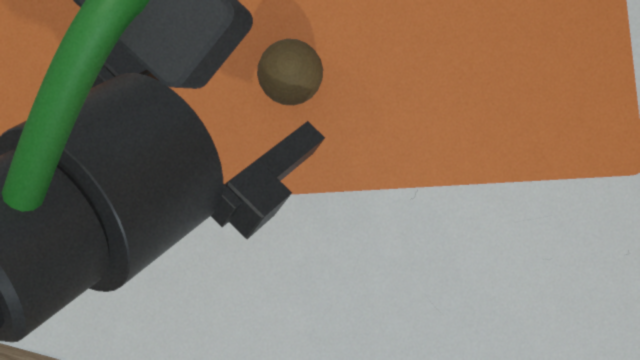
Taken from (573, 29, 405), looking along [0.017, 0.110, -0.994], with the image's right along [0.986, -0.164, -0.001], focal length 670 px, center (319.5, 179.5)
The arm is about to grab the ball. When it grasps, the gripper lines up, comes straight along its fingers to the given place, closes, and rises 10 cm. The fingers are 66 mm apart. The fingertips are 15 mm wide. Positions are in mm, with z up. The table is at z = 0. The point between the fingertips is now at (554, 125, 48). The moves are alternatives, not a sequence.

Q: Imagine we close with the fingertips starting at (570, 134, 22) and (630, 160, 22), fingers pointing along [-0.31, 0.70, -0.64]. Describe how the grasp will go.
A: A finger hits the ball on the way in.

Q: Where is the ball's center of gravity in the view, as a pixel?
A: (290, 72)

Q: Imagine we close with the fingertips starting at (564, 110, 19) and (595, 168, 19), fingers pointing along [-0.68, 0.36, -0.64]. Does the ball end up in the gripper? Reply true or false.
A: true

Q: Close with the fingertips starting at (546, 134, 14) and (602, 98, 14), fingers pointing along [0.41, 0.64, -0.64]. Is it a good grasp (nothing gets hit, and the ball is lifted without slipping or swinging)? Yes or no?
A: No

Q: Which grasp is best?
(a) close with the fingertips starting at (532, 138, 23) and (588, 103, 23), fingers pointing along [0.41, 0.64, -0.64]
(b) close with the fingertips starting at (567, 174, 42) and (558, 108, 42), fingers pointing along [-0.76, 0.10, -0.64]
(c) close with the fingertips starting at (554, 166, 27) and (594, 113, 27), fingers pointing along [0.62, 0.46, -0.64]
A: (c)

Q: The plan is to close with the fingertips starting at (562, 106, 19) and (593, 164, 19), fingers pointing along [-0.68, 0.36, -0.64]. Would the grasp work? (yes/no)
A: yes

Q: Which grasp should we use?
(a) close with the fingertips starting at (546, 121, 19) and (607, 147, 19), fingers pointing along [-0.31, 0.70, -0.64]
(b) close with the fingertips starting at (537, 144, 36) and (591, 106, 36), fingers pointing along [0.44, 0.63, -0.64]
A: (a)

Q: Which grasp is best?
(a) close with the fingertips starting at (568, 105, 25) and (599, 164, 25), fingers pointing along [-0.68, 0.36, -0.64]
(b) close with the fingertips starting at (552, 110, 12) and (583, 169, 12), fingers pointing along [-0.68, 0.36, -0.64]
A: (b)

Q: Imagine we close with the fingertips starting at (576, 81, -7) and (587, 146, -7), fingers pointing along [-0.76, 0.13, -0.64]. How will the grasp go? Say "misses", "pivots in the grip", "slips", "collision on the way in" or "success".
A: collision on the way in
